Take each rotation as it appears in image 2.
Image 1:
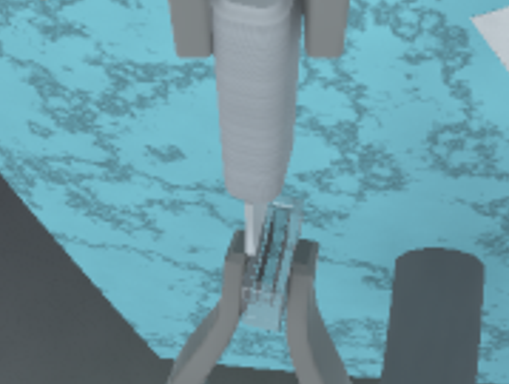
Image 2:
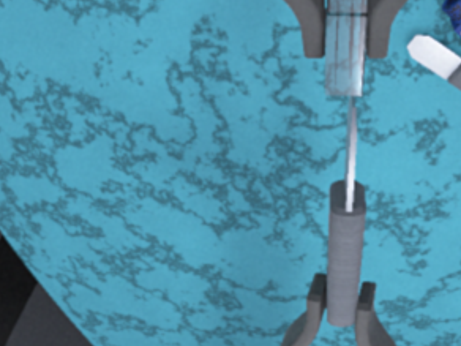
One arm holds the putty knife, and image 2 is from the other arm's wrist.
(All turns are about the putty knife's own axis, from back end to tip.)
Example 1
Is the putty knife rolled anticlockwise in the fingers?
Yes
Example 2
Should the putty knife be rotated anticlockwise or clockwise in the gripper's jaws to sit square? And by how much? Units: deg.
14° clockwise
